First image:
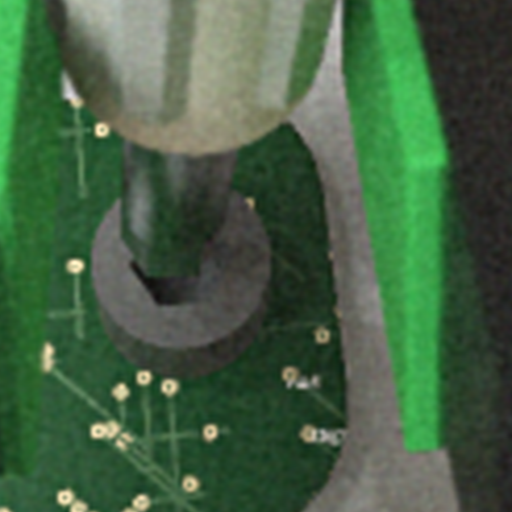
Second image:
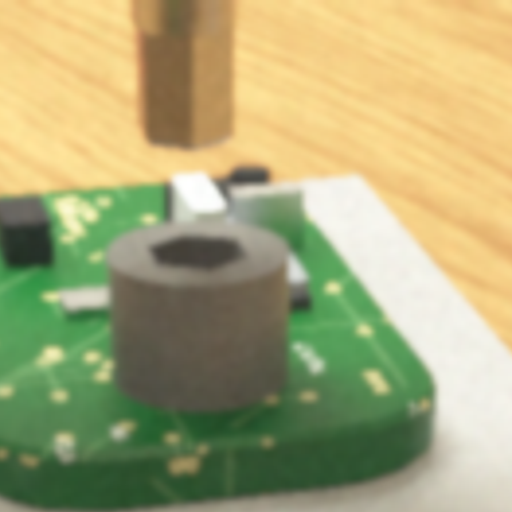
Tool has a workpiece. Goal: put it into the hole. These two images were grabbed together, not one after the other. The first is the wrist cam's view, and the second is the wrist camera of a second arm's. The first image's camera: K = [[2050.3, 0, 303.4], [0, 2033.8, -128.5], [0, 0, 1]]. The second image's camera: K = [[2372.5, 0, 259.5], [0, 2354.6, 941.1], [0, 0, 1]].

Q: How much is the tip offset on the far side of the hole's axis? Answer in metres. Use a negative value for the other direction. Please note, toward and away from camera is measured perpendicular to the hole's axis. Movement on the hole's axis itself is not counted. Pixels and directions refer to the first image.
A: -0.001

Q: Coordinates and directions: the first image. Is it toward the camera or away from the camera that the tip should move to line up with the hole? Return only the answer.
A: Away
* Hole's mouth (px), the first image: (181, 259)
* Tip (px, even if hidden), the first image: (171, 235)
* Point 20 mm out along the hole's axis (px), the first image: (178, 191)
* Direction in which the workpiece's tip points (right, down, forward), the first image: [-0.09, 0.46, 0.88]
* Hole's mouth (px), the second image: (197, 251)
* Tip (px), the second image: (185, 136)
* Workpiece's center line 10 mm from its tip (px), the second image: (184, 20)
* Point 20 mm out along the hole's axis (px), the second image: (193, 24)
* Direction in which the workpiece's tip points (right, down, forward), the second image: [-0.01, 0.78, 0.63]
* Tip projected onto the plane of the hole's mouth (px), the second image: (187, 249)
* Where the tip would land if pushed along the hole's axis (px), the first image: (172, 268)
